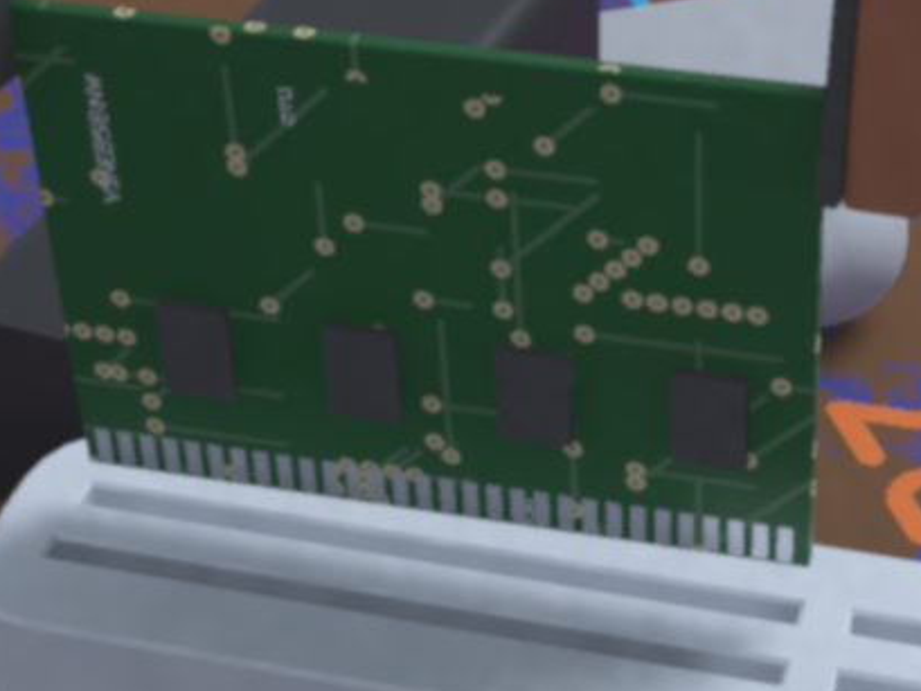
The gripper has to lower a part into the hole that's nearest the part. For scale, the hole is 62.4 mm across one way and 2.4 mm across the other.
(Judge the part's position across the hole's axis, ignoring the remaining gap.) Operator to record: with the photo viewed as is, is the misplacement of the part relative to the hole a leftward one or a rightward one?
Rightward
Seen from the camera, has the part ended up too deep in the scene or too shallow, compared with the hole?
Too shallow
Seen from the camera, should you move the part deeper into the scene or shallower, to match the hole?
Deeper
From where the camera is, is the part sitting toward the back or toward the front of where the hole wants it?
front
